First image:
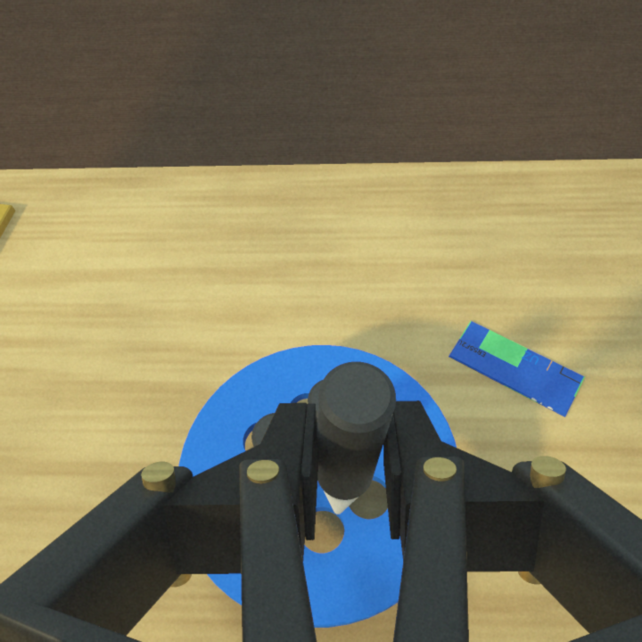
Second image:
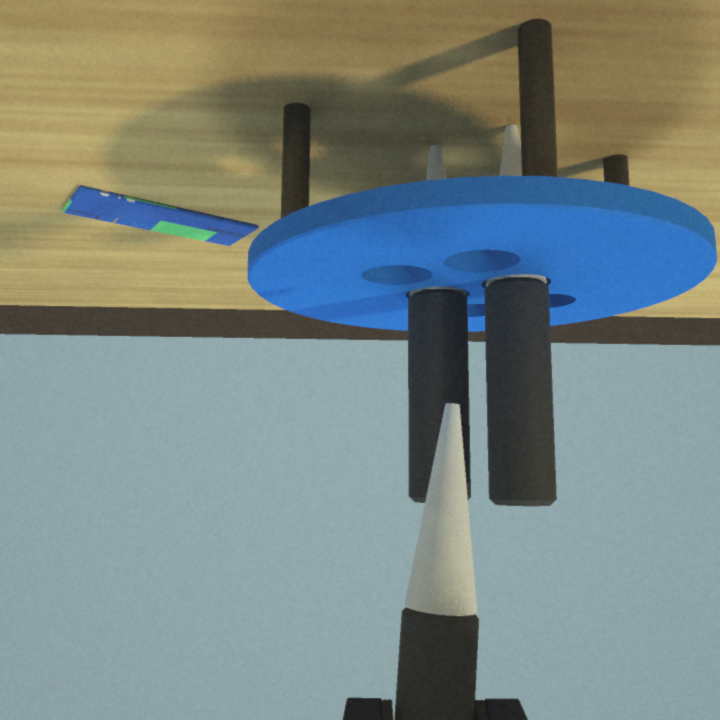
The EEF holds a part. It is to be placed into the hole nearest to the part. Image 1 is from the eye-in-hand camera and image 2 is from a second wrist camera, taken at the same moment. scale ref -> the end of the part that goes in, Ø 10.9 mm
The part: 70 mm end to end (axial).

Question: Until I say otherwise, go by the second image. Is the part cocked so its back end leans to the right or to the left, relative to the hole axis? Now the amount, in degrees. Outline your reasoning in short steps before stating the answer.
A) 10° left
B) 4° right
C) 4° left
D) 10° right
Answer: Tip at (452, 404)
30 mm back along its center line: (440, 602)
If it were straight, that would be at (455, 602)
The difference has a component of 14.3 px to the left
At about 6.69 px/mm, that's 14.3 / 6.69 = 2.1 mm
Its back end leans asin(2.1 / 30) = 4° that way, so its tip points to the right
So: C
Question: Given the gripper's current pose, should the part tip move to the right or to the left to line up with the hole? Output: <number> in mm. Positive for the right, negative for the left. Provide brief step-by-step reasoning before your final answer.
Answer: Tip at (452, 404), hole at (481, 261)
Gap along the axis ≈ 23.6 mm
Pushed straight in, it lands at (450, 260)
Its miss has a component of 31.2 px to the left
Scale that way ≈ 6.18 px/mm
Offset = 31.2 / 6.18 = 5.0 mm
So: 5.0
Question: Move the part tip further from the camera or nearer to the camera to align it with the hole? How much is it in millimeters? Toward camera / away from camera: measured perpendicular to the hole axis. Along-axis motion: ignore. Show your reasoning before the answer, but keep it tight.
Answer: The second image: tip at (452, 404), hole at (481, 261)
The first image: tip at (338, 509), hole at (322, 529)
Let g be the gap along the axis, d the offset away from the second image's camera, and s the offset to the right in the second image
s ≈ -5.1 mm
In the second image it looks 22.1 mm out along the axis: 0.96 g + 0.29 d + 0.01 s = 22.1
In the first image it looks 3.5 mm out along the axis: 0.22 g + 0.97 d + 0.07 s = 3.5
Solving: g = 23.5 mm, d = -1.3 mm
So: 1.3 mm further
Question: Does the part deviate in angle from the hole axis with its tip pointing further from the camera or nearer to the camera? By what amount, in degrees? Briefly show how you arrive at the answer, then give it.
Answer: If it were straight, the part would be seen about 85° from end-on
It's seen about 83° from end-on
Its back end leans 85 - 83 = 2° nearer to the camera, so its tip points further from the camera
So: 2° further
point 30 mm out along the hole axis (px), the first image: (315, 500)
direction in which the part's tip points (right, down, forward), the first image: [-0.02, 0.51, 0.86]
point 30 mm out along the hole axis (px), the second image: (485, 445)
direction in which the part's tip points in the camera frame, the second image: [0.08, -0.98, 0.17]
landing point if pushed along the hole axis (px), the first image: (340, 531)
